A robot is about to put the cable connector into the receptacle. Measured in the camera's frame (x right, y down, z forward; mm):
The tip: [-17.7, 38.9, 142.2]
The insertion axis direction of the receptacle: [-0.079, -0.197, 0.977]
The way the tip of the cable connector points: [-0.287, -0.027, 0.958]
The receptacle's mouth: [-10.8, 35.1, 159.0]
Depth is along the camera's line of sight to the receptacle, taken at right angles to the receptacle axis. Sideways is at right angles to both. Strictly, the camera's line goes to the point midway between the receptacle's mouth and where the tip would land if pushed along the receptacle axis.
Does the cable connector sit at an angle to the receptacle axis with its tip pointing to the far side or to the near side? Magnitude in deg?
10° to the far side
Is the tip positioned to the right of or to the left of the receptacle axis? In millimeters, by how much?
8.2 mm left
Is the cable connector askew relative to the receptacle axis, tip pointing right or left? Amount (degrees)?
12° left
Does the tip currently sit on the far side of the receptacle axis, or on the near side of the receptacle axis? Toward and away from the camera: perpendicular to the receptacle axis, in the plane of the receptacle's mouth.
far side
